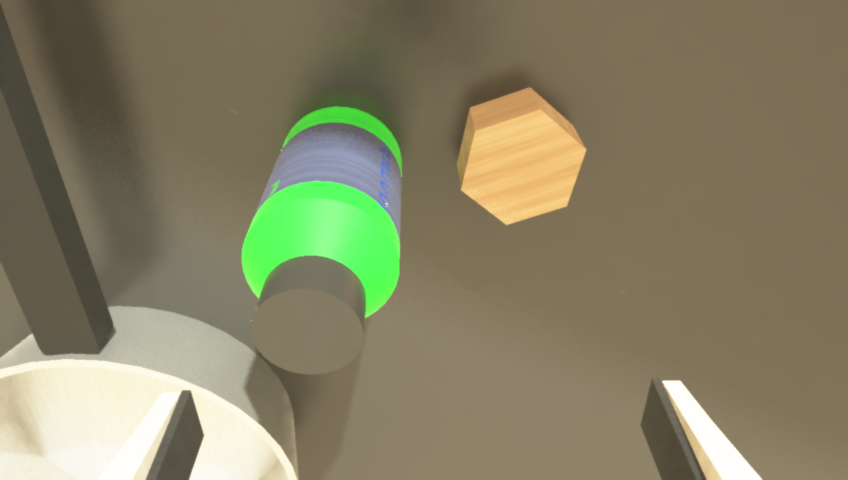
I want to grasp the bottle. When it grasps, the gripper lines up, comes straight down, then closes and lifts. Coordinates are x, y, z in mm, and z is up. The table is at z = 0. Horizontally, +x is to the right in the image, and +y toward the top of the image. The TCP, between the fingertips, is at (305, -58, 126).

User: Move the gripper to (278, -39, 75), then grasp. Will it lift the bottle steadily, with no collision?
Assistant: No

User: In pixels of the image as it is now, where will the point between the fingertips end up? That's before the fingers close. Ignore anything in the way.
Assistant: (317, 209)

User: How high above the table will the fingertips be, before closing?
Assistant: 75 mm

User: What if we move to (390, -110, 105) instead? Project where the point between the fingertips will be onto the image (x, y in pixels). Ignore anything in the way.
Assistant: (721, 477)

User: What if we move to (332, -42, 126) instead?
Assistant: (561, 348)
